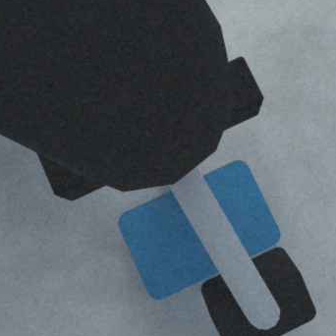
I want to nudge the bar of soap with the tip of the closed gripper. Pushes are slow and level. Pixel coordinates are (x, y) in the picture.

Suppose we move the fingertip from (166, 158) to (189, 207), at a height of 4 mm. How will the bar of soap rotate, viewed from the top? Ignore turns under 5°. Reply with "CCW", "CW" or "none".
none
